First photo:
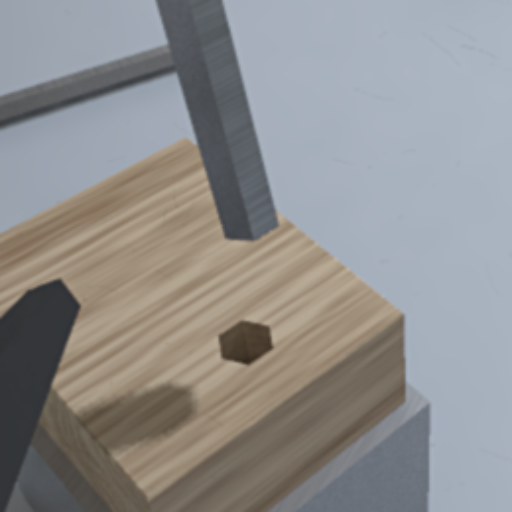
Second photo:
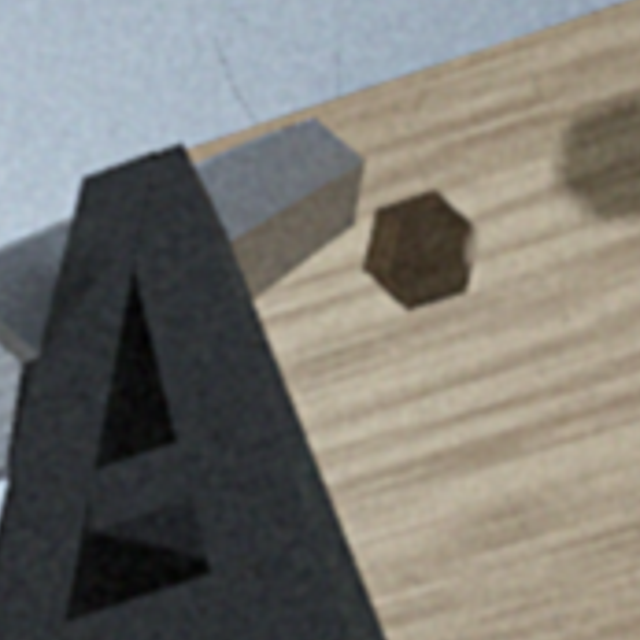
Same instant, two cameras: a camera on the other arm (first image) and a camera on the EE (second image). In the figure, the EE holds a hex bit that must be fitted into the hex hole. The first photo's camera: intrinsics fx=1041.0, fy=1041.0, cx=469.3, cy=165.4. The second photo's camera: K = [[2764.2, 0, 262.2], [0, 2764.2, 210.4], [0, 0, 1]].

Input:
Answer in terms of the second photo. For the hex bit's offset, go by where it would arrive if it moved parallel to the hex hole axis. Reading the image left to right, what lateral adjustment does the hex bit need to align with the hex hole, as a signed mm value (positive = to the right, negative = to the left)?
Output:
+3 mm
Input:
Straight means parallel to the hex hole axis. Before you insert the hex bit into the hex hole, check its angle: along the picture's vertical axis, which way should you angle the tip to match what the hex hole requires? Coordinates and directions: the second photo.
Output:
Down
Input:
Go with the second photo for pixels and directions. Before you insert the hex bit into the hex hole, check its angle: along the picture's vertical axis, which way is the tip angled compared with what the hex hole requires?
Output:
Up
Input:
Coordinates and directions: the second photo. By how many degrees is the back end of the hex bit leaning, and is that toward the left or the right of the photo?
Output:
3.1°, toward the right.
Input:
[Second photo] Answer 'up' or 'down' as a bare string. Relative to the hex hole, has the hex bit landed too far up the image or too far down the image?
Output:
up
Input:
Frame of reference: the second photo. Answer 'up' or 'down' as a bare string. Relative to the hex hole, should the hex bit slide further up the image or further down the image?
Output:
down
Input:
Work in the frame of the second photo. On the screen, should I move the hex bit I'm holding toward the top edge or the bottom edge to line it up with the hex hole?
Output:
bottom
